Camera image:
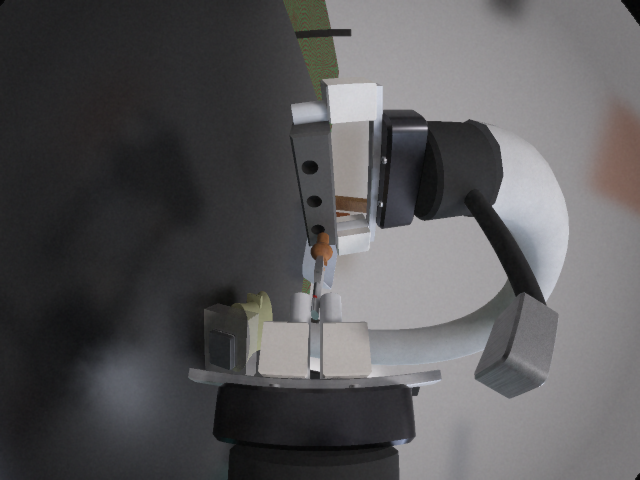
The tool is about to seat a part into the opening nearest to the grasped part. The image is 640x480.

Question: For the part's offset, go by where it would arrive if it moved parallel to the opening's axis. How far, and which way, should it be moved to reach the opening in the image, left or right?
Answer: 3.5 mm left

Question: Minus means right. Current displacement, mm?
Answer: -3.5 mm

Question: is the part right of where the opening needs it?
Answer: yes

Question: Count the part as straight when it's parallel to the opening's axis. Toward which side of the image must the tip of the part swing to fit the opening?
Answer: Left

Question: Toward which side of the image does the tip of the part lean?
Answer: Right

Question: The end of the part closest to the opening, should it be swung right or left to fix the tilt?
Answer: It should be swung left.

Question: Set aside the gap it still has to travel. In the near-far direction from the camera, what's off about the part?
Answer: It's too far from the camera.

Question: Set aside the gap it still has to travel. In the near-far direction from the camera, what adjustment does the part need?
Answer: Move it nearer the camera.

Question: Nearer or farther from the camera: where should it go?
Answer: nearer
